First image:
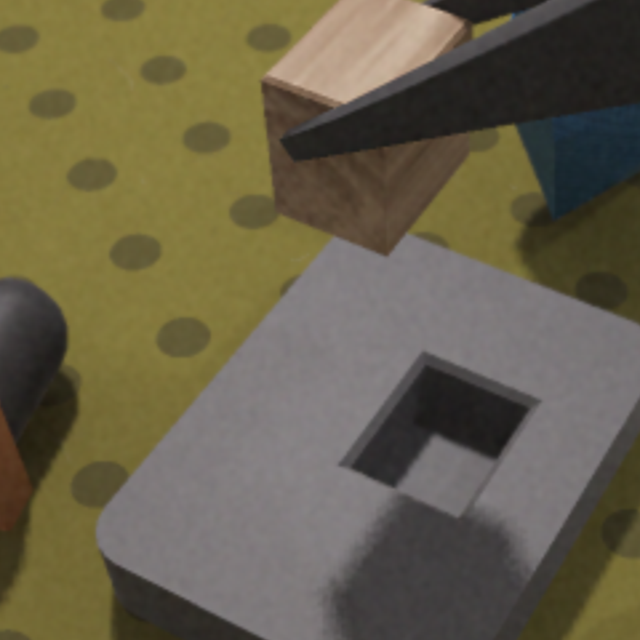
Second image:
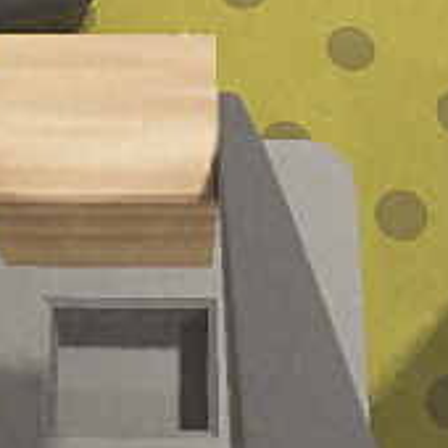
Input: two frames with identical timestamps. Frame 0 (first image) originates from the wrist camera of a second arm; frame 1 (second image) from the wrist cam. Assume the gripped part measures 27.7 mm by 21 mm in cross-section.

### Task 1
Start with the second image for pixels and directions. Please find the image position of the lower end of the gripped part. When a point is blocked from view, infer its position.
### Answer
(111, 196)
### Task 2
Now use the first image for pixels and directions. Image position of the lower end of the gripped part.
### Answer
(374, 187)
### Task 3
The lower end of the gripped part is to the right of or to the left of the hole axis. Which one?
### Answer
left
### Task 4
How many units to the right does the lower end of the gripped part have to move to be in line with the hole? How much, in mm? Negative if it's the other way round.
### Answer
12
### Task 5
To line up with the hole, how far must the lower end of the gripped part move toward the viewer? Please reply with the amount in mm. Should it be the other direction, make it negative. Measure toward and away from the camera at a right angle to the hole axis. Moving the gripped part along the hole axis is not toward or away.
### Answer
7
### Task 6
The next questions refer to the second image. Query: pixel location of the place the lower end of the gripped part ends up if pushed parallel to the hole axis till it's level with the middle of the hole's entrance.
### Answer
(132, 296)
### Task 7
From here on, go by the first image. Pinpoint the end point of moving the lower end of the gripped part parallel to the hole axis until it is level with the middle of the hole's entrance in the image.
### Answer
(381, 403)
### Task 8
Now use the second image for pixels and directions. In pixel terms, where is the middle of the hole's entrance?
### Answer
(128, 367)
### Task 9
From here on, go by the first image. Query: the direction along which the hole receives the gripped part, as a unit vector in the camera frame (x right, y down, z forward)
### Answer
[0.00, 0.56, 0.83]
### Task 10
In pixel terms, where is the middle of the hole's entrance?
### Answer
(441, 432)
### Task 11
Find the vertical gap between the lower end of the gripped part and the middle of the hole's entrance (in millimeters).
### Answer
56
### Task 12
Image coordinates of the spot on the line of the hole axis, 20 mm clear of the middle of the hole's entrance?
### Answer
(443, 365)
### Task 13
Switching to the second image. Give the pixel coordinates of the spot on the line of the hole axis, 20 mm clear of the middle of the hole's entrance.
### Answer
(121, 347)
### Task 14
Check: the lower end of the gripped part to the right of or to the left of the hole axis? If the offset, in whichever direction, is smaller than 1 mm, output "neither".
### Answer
neither
